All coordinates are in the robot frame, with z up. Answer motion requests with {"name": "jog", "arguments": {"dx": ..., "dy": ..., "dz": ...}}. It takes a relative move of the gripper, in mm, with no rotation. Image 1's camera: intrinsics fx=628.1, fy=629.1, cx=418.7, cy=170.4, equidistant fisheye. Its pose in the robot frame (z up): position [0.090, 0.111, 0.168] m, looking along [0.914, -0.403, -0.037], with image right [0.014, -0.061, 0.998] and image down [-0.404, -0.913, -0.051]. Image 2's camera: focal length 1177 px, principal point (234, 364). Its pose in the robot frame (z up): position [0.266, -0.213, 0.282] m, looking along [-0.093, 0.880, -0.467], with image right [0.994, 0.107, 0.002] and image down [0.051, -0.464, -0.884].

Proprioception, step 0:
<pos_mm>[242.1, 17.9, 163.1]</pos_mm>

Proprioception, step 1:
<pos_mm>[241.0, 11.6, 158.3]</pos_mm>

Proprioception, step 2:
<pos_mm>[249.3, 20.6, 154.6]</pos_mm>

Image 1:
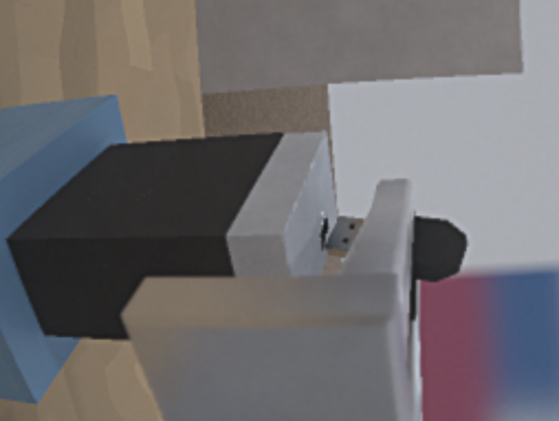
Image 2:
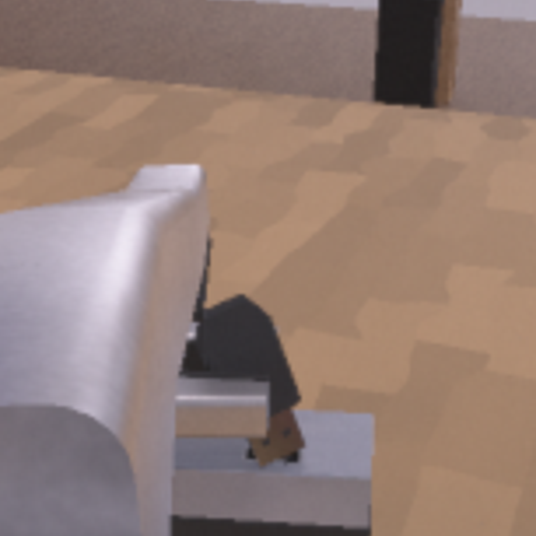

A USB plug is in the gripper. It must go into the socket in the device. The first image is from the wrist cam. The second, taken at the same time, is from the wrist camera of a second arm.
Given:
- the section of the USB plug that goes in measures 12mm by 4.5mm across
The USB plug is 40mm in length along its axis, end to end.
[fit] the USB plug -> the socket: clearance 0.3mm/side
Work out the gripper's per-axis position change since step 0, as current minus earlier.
[7.2, 2.7, -8.5]
